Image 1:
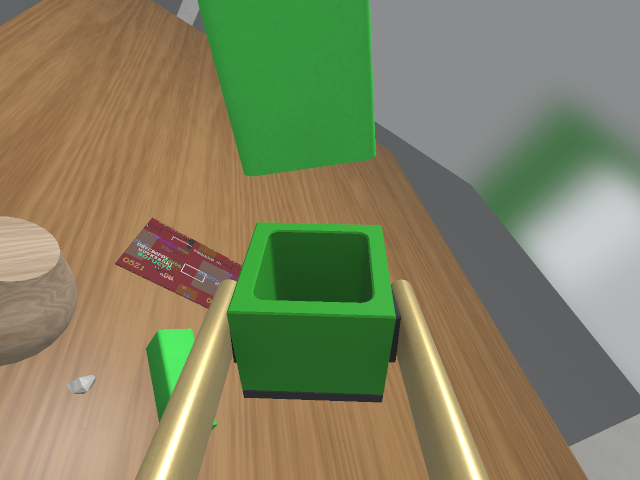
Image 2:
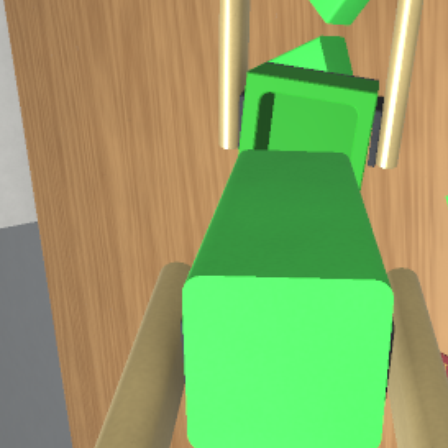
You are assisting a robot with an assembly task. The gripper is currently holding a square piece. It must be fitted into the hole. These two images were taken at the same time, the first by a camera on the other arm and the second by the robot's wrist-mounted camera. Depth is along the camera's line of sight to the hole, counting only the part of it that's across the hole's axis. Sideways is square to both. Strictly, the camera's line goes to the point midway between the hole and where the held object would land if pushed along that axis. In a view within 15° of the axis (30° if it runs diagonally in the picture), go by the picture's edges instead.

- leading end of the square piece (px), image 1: [307, 142]
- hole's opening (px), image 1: [315, 261]
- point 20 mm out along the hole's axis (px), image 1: [314, 192]
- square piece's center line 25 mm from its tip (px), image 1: [288, 18]
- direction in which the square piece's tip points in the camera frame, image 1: [0.12, 0.79, 0.60]
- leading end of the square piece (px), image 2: [292, 205]
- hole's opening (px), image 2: [302, 147]
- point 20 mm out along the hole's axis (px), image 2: [293, 163]
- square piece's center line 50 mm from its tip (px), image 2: [289, 289]
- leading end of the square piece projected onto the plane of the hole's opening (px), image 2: [305, 176]
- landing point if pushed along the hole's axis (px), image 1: [309, 242]

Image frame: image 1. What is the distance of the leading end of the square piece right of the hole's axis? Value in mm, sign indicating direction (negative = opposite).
-1.5

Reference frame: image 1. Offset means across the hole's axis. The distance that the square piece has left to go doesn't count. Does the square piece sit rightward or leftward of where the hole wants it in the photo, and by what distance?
Leftward, 1.5 mm

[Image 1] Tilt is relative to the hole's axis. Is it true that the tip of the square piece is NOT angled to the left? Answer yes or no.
yes

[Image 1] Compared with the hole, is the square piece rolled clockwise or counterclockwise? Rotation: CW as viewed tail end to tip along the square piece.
counterclockwise

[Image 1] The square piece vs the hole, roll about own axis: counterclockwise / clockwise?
counterclockwise

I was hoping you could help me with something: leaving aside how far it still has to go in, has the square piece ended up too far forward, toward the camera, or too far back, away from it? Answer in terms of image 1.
back

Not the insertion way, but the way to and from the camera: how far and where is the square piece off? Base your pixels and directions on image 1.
8.5 mm too far from the camera

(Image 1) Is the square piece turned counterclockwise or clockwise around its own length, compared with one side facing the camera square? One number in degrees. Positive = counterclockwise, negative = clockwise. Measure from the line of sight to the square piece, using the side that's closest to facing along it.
-1

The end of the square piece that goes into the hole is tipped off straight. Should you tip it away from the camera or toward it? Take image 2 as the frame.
toward

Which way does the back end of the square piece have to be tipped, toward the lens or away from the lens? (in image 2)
Away from the lens
